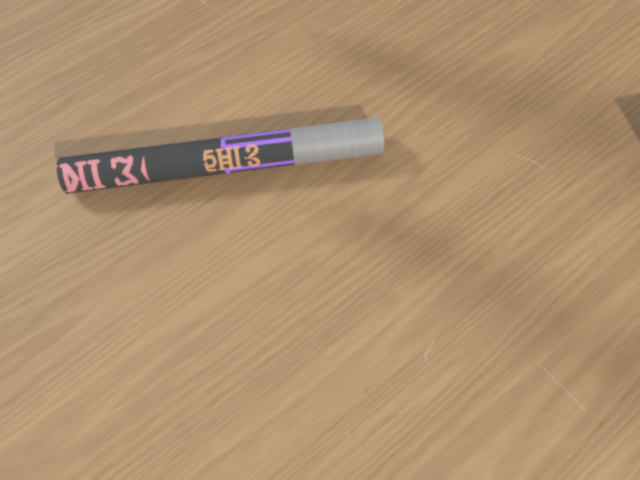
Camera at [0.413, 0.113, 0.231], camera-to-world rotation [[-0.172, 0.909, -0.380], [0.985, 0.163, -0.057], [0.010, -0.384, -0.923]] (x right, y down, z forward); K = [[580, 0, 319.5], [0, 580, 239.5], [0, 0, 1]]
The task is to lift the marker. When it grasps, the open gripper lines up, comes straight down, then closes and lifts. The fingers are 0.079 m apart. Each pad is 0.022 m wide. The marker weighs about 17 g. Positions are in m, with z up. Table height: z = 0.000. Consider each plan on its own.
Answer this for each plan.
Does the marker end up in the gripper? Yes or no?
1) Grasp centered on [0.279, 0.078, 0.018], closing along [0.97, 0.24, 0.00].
No
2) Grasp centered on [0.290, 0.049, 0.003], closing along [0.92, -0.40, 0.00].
Yes
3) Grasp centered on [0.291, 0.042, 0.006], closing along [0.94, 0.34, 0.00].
Yes
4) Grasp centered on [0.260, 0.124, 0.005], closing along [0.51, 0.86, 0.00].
No
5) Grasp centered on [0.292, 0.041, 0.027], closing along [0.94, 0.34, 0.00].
No
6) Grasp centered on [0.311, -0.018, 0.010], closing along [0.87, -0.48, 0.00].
No
